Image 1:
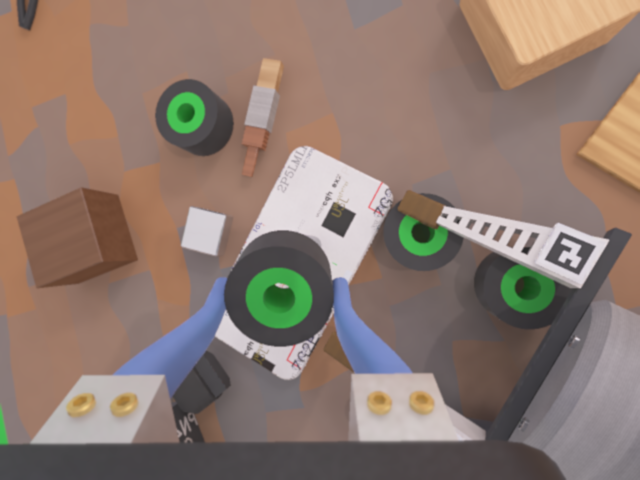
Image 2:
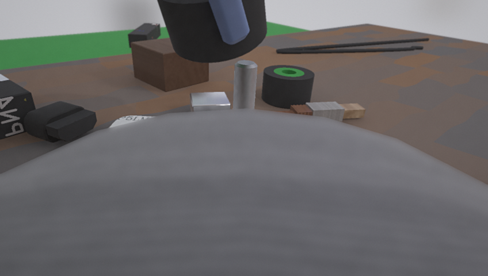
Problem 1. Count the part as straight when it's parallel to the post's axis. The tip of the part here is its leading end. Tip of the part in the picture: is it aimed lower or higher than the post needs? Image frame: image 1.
higher
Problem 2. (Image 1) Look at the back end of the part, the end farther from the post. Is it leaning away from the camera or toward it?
Toward it
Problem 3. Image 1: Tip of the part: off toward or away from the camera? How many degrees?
Away, 10°
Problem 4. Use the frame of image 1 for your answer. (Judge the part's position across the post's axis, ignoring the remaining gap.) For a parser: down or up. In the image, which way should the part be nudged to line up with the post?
up
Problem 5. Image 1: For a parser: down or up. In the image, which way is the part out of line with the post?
down
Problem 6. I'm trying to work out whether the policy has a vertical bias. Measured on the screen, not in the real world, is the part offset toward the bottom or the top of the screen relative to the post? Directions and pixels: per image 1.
Bottom
